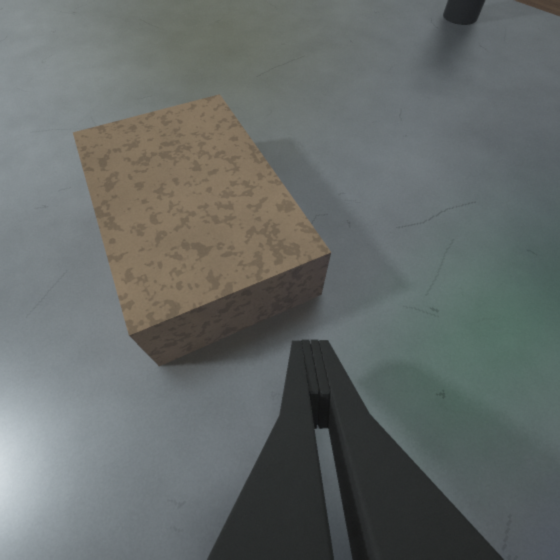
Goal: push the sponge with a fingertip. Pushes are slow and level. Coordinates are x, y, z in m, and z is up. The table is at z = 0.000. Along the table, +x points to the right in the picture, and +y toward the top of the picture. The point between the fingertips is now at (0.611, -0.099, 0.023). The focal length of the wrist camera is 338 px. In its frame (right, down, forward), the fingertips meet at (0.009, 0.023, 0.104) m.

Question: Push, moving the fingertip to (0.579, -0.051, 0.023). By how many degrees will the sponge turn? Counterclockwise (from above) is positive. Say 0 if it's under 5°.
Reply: 0

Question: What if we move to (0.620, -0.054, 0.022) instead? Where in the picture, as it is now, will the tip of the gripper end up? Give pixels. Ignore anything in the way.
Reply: (326, 241)

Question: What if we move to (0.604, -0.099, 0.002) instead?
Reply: (283, 374)
